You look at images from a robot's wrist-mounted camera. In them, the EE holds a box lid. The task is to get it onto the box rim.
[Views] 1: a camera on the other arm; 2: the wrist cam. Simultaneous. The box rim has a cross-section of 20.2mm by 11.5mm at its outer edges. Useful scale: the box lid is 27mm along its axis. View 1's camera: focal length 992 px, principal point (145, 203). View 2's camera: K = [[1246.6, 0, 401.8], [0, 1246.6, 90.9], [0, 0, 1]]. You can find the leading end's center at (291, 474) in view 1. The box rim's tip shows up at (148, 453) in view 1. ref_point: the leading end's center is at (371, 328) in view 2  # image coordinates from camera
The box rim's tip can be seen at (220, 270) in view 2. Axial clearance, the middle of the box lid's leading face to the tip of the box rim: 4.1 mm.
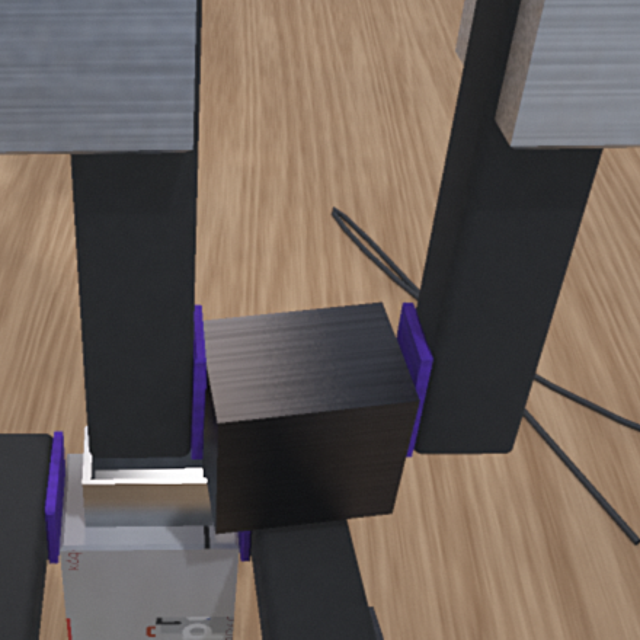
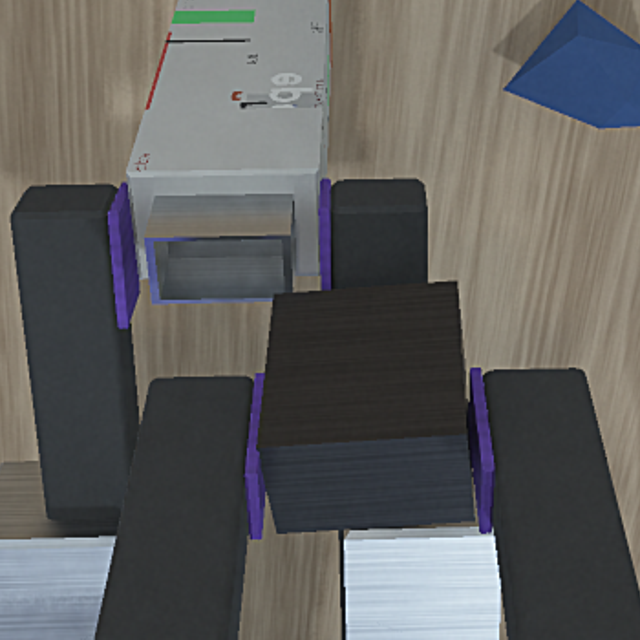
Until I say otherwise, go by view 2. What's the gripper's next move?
Tilt the box lid's rear end 7° toward the camera, pivoting on its leading end. Turn it 5° clockwise, as seen from its rear end. Move the box lid 21.8 mm left and 5.7 mm toward the camera. Then guide it straight on.
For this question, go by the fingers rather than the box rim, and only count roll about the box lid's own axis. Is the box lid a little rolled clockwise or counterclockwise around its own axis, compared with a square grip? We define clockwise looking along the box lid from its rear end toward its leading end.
counterclockwise
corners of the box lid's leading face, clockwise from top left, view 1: (198, 436), (361, 418), (392, 515), (215, 535)
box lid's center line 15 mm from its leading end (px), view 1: (298, 413)
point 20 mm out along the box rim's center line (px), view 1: (147, 361)
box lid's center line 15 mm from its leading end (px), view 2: (370, 411)
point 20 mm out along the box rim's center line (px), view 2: (205, 364)
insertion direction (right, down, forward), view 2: [-0.03, -0.47, 0.88]
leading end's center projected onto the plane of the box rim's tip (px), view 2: (371, 310)
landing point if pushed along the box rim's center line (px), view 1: (289, 492)
